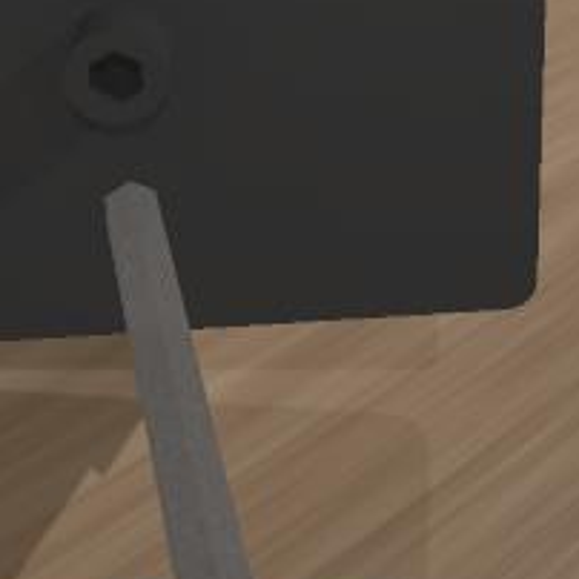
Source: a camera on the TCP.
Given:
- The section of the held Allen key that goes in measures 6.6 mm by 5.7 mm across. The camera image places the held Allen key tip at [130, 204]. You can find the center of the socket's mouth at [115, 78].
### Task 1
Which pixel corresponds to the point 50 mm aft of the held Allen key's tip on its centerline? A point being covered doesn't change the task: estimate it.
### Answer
[195, 503]

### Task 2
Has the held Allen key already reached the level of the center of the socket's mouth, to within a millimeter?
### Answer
No

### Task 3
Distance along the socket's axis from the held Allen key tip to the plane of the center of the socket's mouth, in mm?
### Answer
11.4 mm

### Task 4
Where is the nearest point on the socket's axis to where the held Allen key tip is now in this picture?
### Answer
[108, 124]

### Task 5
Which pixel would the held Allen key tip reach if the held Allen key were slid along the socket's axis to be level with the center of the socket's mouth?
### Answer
[136, 154]

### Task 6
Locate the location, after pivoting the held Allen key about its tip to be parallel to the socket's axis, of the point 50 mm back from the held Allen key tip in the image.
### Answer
[94, 515]

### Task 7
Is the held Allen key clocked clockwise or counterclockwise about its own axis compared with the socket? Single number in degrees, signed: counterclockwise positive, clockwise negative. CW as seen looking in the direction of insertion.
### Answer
0

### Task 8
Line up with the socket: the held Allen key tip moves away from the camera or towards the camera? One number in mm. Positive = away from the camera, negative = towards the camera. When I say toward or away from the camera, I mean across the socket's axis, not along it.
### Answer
-10.0

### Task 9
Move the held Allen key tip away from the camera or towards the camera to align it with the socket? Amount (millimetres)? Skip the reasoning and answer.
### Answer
Towards, 10.0 mm

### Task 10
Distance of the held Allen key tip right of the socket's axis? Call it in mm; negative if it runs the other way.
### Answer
3.6

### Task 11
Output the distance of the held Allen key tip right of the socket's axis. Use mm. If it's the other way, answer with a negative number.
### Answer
3.6

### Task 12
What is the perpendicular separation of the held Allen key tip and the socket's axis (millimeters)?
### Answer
10.7 mm
